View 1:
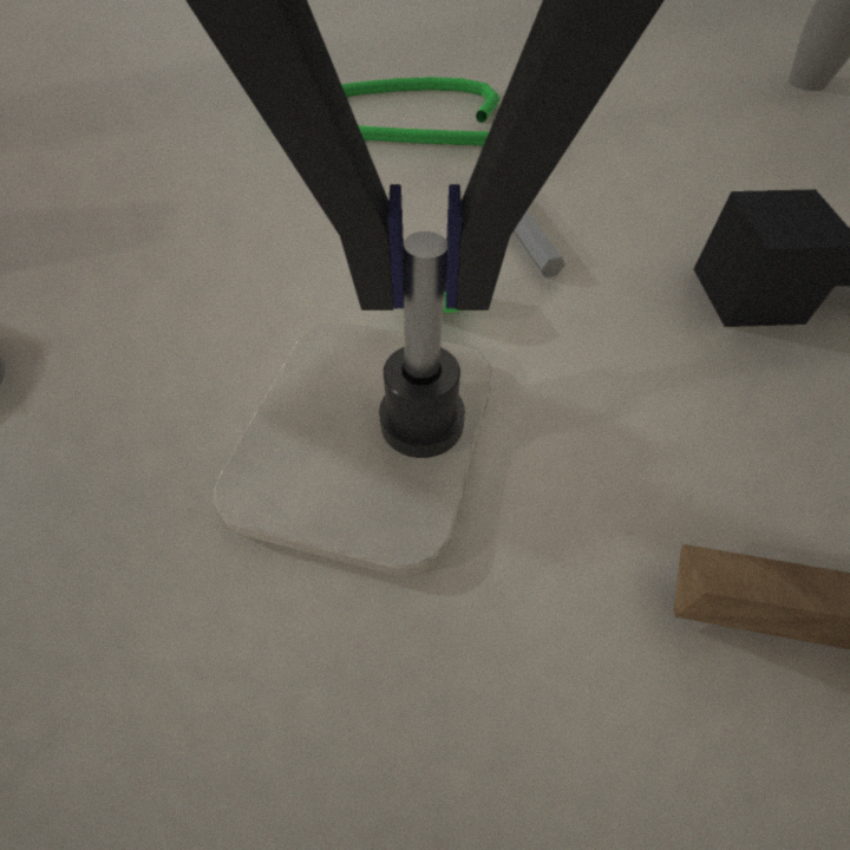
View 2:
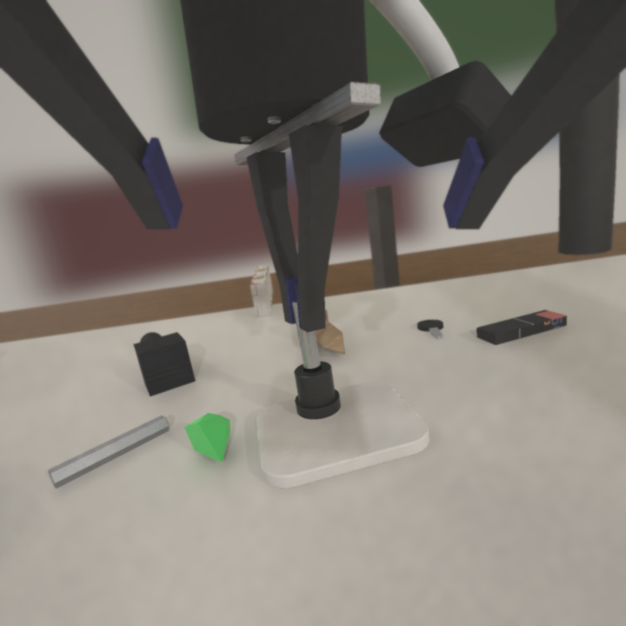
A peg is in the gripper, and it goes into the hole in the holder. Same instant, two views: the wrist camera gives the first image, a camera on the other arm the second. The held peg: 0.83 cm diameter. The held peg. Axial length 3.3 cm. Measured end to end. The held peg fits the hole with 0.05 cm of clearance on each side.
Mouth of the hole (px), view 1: (421, 369)
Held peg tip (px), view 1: (421, 364)
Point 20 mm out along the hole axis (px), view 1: (421, 305)
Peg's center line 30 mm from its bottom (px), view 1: (425, 258)
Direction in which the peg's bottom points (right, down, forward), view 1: [-0.03, 0.59, 0.80]
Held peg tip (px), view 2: (312, 365)
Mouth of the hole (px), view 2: (312, 368)
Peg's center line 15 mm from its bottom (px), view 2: (307, 336)
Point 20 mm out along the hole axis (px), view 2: (306, 330)
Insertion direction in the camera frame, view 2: [0.14, 0.95, 0.27]
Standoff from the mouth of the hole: 2 mm
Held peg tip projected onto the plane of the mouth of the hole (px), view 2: (312, 368)
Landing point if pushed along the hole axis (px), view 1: (421, 369)

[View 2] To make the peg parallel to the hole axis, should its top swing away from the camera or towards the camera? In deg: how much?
Towards, 2 degrees

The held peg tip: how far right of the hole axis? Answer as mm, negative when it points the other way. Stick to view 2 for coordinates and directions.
0

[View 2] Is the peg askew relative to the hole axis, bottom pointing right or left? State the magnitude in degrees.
Right, 1 degree
